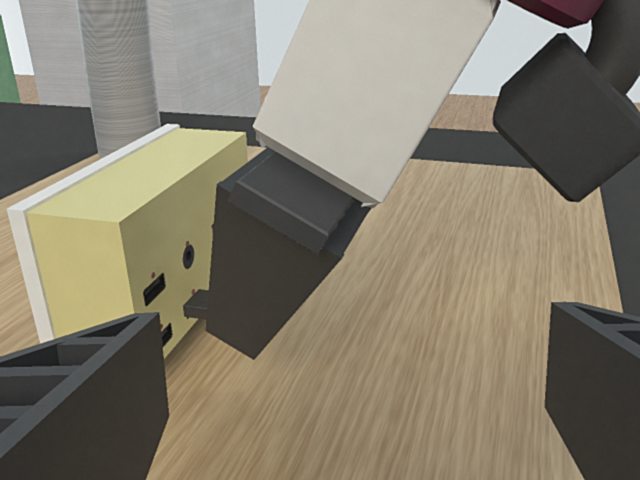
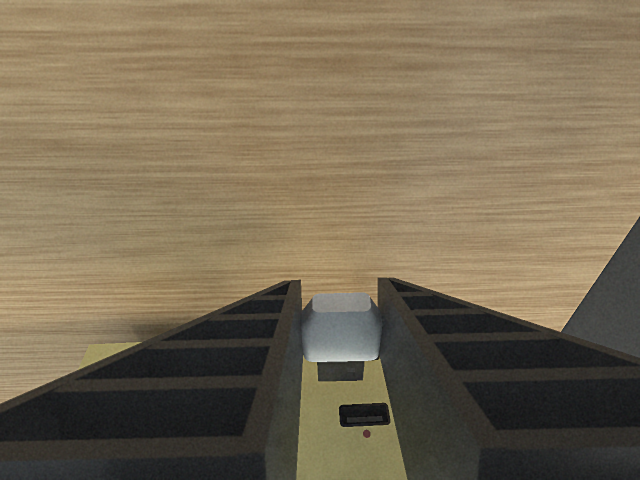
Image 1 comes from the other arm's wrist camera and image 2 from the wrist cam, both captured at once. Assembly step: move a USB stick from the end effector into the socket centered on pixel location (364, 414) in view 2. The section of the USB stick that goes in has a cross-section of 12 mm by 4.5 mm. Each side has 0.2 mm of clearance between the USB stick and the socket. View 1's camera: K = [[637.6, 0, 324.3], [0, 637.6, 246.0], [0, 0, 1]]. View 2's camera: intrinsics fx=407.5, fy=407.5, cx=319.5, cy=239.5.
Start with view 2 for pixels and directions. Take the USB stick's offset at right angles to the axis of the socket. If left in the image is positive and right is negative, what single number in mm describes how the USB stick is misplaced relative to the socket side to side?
+7 mm

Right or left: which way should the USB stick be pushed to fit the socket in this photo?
It should be pushed to the right.

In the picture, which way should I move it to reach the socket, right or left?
right

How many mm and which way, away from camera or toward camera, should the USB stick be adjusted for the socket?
6 mm toward the camera.
